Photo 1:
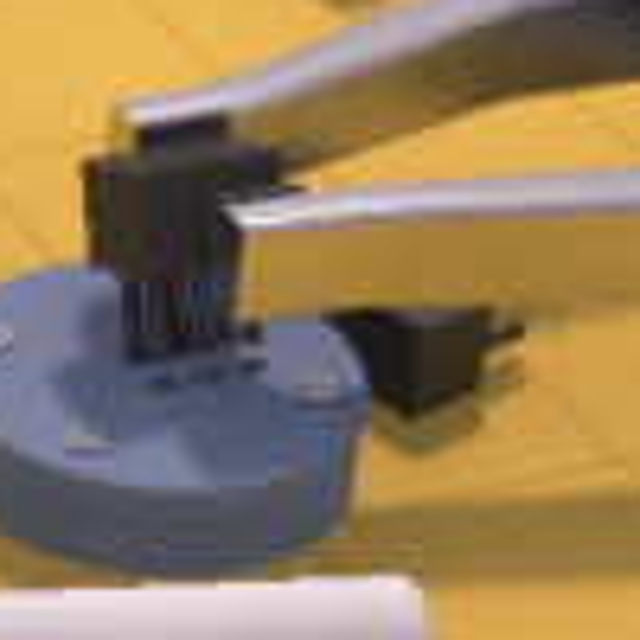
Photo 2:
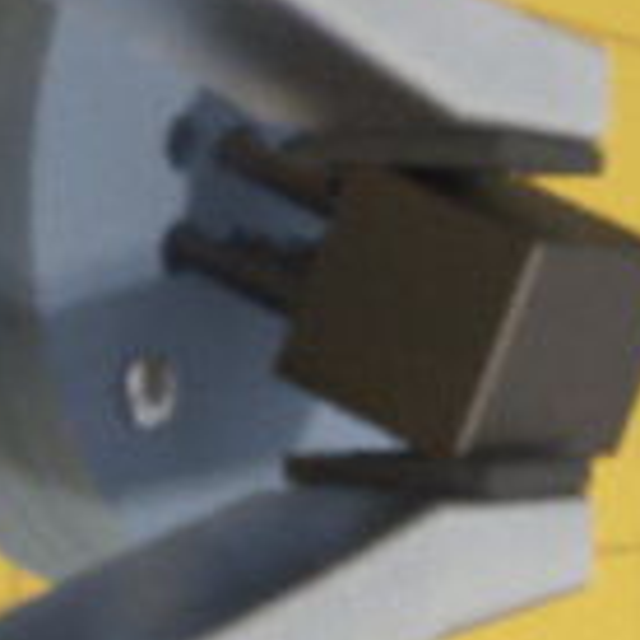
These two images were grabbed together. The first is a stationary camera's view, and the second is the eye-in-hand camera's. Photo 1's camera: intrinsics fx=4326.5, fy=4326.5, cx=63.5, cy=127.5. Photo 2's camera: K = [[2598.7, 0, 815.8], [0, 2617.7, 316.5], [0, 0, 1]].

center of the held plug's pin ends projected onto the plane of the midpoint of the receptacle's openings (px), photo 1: (193, 359)
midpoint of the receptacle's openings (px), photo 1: (193, 359)
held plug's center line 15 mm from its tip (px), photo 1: (187, 250)

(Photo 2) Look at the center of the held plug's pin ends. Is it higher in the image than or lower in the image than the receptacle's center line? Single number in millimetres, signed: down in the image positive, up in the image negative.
0.0
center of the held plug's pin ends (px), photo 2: (269, 203)
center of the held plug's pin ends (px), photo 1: (194, 347)
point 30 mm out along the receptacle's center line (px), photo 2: (588, 209)
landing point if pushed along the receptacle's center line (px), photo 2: (244, 203)
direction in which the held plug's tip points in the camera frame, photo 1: [0.08, 0.98, 0.17]
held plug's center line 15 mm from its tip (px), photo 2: (422, 279)
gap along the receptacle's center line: 2.2 mm

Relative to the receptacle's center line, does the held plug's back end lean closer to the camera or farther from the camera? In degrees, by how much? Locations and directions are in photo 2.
1 degree closer
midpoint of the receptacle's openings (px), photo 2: (244, 203)

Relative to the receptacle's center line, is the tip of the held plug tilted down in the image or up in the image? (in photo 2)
up

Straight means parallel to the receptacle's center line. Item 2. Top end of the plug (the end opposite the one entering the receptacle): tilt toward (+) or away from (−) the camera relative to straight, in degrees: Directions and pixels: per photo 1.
-18°

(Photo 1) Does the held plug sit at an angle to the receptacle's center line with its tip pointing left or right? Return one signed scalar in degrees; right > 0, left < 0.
11

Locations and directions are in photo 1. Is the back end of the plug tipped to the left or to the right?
left
